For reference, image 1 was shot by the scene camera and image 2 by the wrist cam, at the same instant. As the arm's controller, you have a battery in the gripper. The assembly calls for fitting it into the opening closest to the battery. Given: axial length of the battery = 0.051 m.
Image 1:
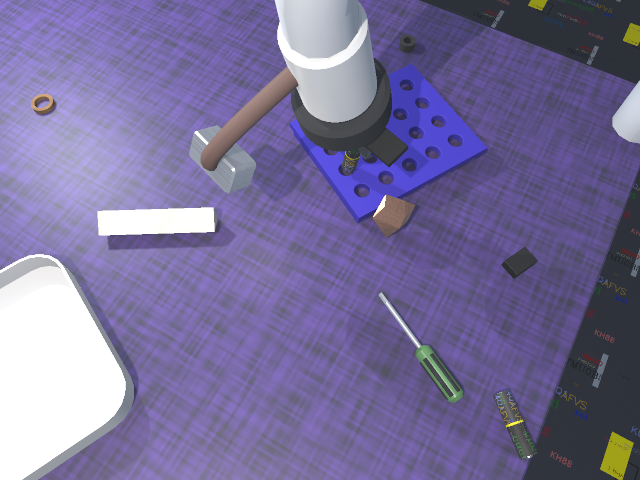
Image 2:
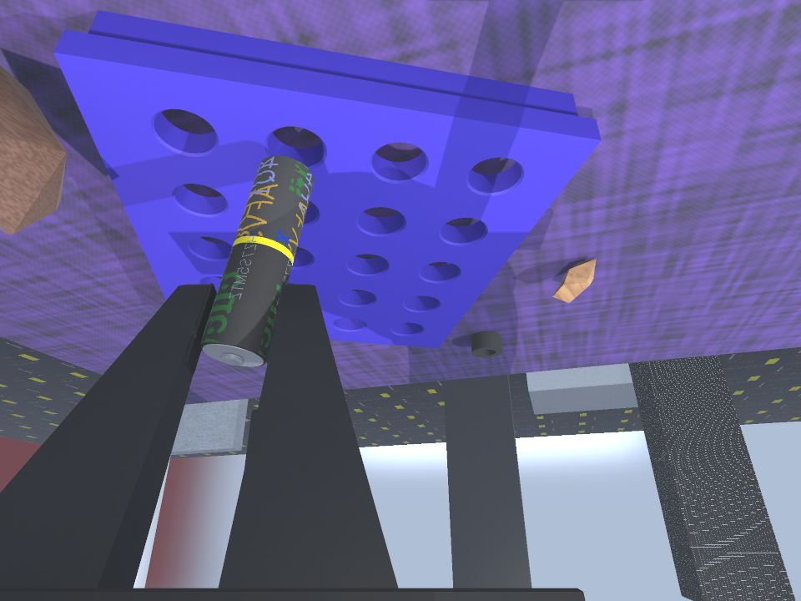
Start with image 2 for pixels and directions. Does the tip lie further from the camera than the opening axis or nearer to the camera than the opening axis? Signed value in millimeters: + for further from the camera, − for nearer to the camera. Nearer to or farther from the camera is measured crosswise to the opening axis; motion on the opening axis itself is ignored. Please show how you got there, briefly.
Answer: Image 2: tip at (287, 174), opening at (296, 149)
Image 1: tip at (349, 165), opening at (346, 169)
Let g be the gap along the axis, d the offset away from image 2's camera, and s the offset to the right in image 2
s ≈ -1.5 mm
In image 2 it looks 6.3 mm out along the axis: 0.74 g + 0.68 d + 0.01 s = 6.3
In image 1 it looks 2.1 mm across the axis (right is positive): 0.84 d - 0.54 s = 2.1
Solving: g = 7.1 mm, d = 1.5 mm
Final answer: 1.5
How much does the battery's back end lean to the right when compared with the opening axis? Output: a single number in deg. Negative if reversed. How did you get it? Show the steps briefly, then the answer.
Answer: Tip at (287, 174)
50 mm back along its center line: (233, 356)
If it were straight, that would be at (264, 357)
The difference has a component of 31.5 px to the left
At about 4.88 px/mm, that's 31.5 / 4.88 = 6.5 mm
Its back end leans asin(6.5 / 50) = 7° that way, so its tip points to the right
Final answer: -7
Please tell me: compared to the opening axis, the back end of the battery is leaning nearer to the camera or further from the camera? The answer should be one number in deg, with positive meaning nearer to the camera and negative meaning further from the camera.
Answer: -3
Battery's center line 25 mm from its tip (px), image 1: (353, 152)
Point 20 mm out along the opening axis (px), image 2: (288, 211)
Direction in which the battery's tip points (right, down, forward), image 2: [0.14, -0.89, 0.45]
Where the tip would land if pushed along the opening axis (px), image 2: (289, 152)
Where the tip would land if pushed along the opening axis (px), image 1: (348, 169)
